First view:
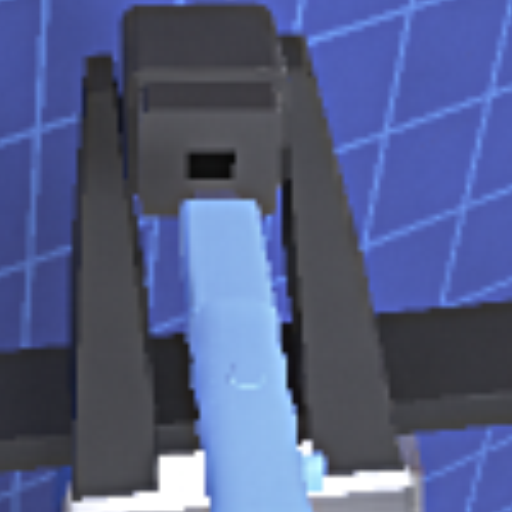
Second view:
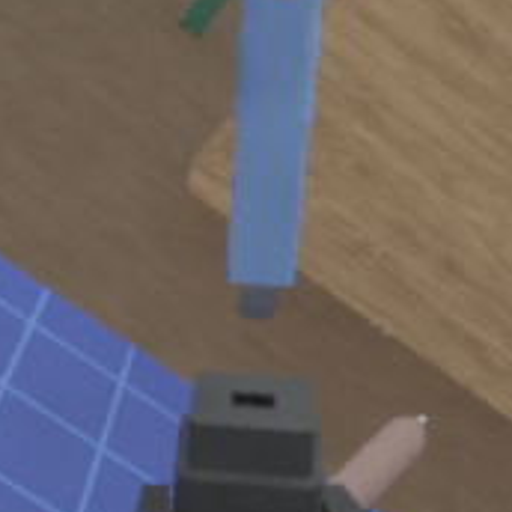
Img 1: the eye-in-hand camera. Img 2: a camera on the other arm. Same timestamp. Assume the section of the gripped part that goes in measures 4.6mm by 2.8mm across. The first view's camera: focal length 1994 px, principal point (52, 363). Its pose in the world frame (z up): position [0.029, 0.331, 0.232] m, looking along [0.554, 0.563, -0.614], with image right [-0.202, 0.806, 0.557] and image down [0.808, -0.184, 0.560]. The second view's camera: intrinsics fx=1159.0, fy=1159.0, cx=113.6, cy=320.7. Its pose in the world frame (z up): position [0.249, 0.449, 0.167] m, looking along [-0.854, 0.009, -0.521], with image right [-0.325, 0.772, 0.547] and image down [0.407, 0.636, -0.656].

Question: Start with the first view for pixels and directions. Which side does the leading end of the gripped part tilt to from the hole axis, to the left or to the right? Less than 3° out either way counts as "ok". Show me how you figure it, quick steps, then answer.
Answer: Leading end at (214, 198)
30 mm back along its center line: (238, 365)
If it were straight, that would be at (238, 363)
The difference has a component of 0.6 px to the left
At about 11.06 px/mm, that's 0.6 / 11.06 = 0.1 mm
Its back end leans asin(0.1 / 30) = 0° that way
Final answer: ok

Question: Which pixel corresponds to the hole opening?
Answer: (210, 164)

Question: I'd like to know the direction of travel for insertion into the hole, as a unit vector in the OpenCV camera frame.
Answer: [-0.01, -0.57, 0.82]

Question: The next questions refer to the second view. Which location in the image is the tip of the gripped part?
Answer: (256, 315)

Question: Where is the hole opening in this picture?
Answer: (253, 400)

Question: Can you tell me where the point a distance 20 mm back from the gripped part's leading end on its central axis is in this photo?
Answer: (269, 154)

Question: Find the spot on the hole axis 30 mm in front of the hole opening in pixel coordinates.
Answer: (272, 162)

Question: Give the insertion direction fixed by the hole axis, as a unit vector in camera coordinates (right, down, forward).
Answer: [-0.02, 0.90, 0.44]

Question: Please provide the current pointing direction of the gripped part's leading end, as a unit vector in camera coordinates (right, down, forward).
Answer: [-0.02, 0.90, 0.44]

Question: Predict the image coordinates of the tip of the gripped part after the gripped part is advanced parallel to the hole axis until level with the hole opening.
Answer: (250, 392)

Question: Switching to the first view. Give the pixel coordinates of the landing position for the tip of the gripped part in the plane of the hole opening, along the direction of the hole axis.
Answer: (206, 150)

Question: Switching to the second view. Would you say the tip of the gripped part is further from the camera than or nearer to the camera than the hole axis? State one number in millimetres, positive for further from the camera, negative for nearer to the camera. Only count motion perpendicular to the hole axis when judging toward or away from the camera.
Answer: 1.7

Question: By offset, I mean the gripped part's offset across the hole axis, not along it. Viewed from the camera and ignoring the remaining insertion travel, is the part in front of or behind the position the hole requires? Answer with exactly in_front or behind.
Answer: behind
